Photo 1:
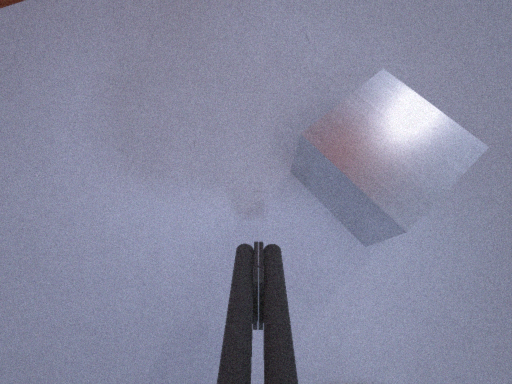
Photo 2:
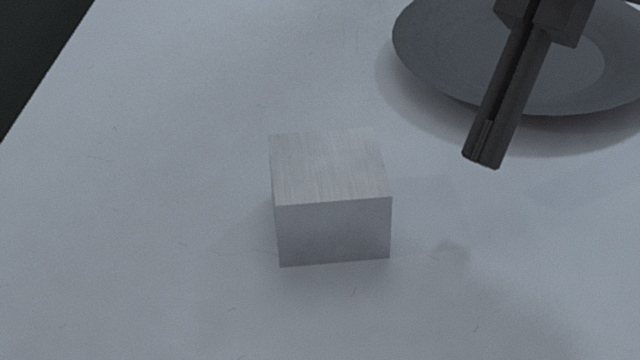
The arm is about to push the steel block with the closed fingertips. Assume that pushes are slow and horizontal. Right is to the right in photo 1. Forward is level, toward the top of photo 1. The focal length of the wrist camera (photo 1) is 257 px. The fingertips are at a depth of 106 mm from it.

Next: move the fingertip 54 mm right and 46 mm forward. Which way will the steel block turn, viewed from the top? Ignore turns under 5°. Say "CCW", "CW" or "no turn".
no turn
